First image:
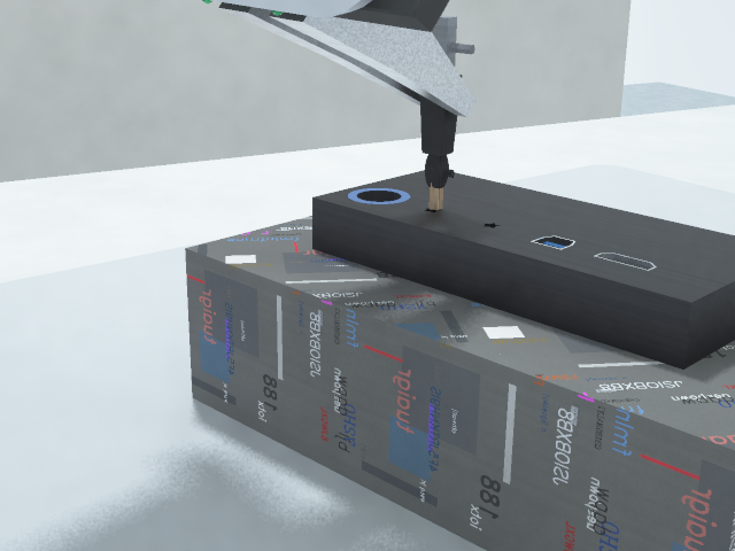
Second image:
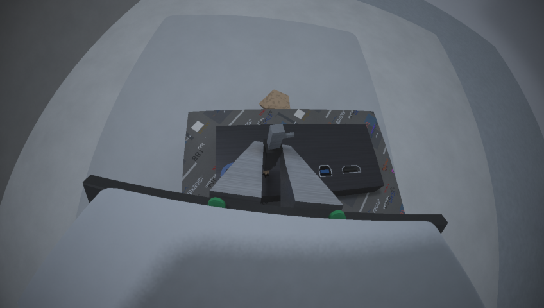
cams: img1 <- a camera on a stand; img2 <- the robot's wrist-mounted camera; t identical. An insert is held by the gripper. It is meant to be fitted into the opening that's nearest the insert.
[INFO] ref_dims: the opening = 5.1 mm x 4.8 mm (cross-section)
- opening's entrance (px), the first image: (432, 210)
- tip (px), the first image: (435, 208)
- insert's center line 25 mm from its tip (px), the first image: (438, 122)
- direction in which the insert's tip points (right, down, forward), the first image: [-0.02, 0.94, 0.34]
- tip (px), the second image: (265, 172)
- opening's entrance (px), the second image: (266, 174)
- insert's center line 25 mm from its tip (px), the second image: (270, 155)
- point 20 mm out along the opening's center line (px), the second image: (269, 161)
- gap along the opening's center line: 0.2 mm
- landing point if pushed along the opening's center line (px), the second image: (265, 172)
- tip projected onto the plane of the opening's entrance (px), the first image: (435, 209)
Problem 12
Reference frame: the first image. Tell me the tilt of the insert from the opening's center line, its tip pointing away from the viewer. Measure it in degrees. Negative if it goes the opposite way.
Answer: 0
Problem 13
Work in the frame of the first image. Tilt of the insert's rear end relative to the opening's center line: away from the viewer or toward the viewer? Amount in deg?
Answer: 0°
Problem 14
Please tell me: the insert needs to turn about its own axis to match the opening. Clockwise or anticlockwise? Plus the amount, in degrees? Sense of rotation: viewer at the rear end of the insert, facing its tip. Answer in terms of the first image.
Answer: Can't tell exactly from this view: probably between 14° clockwise and 25° anticlockwise. I'd look again from closer, or from another side.
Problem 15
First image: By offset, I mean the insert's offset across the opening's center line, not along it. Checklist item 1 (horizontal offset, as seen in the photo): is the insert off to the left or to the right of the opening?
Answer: Right
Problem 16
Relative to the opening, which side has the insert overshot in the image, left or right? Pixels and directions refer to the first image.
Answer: Right
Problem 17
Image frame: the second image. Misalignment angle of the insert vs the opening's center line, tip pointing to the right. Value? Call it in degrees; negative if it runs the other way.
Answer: -1
